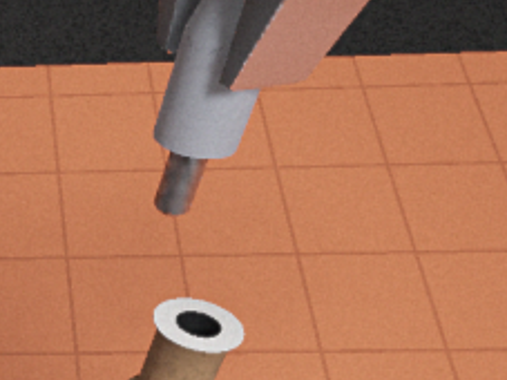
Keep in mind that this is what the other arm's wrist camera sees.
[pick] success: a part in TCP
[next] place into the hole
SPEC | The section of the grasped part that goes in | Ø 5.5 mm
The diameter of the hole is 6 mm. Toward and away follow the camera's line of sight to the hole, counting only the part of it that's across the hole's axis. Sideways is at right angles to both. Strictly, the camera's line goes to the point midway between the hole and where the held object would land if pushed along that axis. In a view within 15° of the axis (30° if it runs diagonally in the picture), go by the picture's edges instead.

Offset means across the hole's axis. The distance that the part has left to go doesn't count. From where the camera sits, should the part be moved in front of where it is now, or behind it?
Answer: in front
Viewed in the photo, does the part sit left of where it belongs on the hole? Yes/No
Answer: Yes
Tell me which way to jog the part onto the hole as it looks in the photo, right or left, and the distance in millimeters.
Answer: Right, 9 millimeters
